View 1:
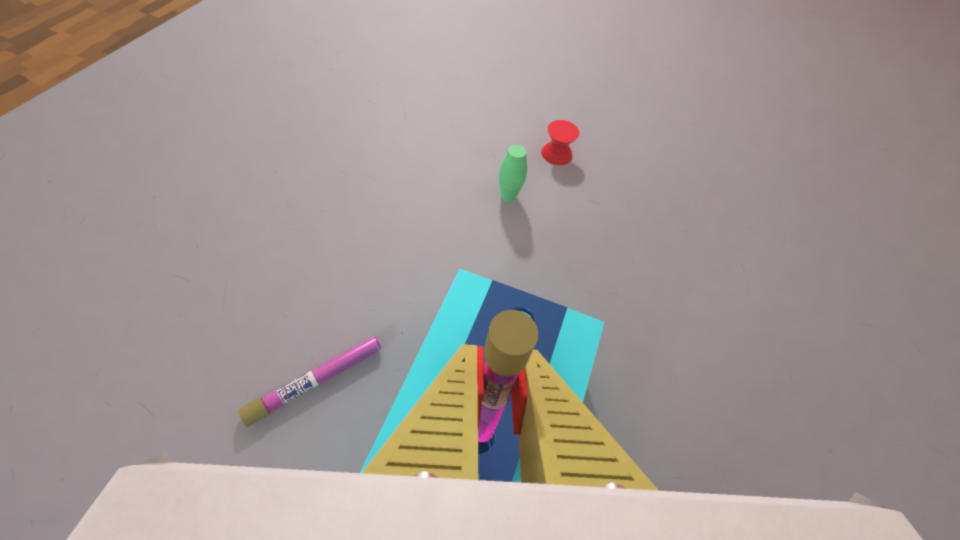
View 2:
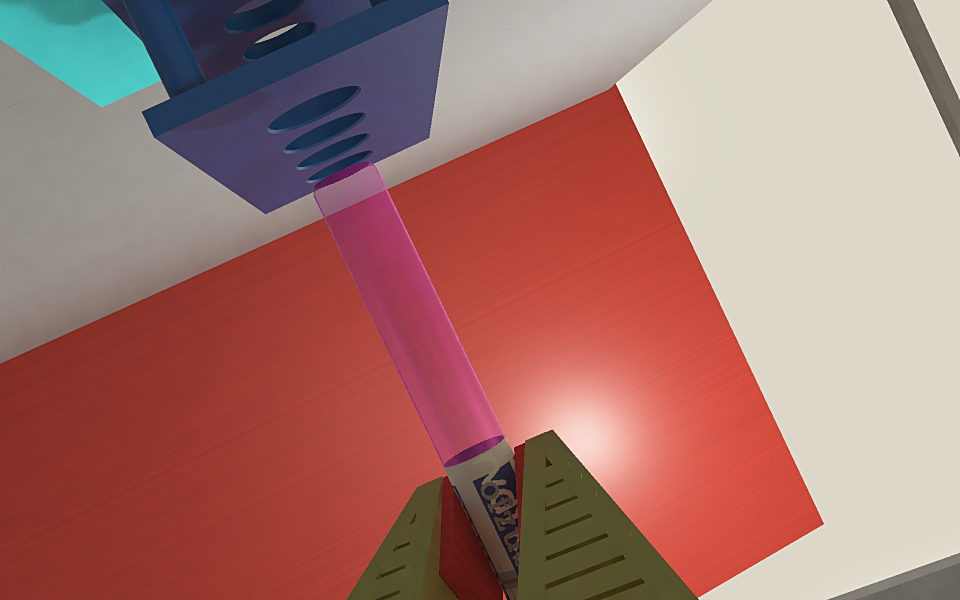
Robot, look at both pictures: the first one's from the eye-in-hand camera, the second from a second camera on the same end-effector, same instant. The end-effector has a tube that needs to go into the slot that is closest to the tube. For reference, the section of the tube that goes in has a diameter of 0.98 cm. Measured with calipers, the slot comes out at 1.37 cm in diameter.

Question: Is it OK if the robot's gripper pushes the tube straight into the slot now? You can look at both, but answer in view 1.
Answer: Yes. It's lined up and straight, so push it straight in.
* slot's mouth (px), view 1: (477, 436)
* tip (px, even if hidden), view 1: (481, 429)
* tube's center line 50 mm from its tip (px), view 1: (495, 386)
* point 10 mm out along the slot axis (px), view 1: (479, 429)
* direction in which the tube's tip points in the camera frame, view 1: [-0.09, 0.53, 0.84]
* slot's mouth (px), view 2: (314, 110)
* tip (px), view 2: (341, 175)
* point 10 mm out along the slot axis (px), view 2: (345, 174)
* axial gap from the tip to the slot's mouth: 10 mm
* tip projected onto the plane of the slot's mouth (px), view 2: (311, 111)
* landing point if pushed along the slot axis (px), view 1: (479, 436)
